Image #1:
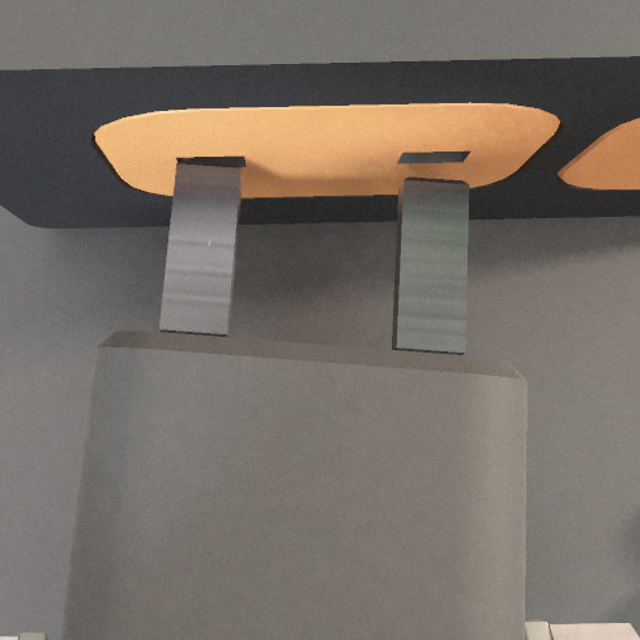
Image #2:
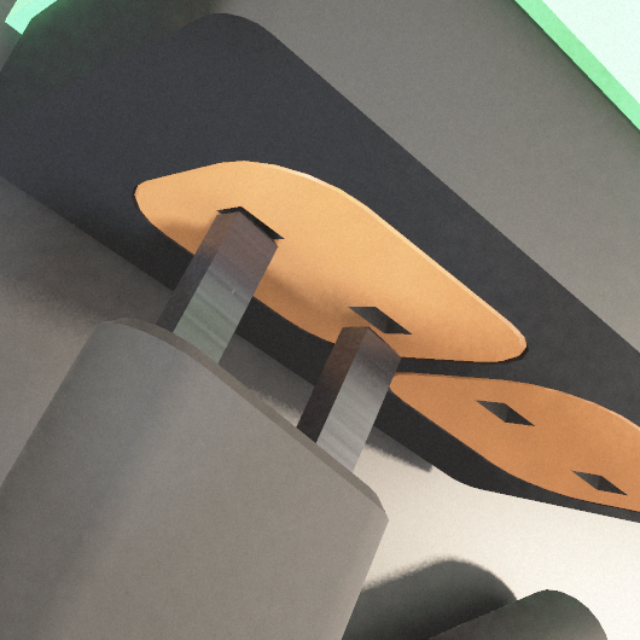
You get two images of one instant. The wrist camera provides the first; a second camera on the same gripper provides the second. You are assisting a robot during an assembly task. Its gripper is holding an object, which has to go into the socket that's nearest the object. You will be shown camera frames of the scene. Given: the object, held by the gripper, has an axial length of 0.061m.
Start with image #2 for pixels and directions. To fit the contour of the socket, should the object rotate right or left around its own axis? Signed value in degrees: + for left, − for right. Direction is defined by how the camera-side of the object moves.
0.0
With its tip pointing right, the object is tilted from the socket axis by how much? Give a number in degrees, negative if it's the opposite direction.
4.4
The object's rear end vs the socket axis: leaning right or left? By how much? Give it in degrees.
Left, 4.4 degrees
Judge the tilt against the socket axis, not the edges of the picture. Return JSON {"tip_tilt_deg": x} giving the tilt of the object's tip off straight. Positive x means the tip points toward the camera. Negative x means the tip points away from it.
{"tip_tilt_deg": -3.5}
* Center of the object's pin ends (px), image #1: [321, 174]
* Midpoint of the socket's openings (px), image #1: [322, 160]
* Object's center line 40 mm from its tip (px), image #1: [293, 613]
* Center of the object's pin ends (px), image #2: [313, 285]
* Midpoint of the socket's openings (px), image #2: [317, 274]
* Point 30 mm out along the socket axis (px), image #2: [219, 528]
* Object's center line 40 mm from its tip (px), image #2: [147, 625]
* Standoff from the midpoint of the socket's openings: 0.0015 m
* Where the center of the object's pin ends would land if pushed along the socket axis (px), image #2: [317, 273]
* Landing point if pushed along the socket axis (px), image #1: [321, 159]
